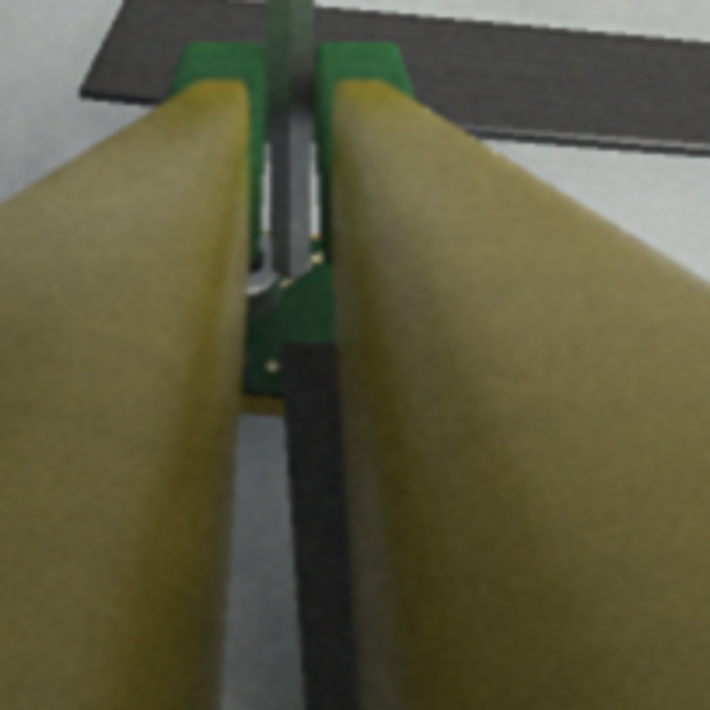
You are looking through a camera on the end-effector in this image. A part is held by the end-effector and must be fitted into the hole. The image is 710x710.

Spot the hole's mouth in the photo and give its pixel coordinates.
(244, 259)

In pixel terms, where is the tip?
(290, 263)

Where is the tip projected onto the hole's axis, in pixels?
(243, 233)

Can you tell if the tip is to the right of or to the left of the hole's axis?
Right

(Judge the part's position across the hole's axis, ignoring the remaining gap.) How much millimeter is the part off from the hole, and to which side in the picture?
5.5 mm to the right

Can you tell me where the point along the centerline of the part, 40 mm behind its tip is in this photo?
(290, 18)

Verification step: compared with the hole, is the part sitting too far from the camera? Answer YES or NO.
NO

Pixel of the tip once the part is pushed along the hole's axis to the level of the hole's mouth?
(289, 288)
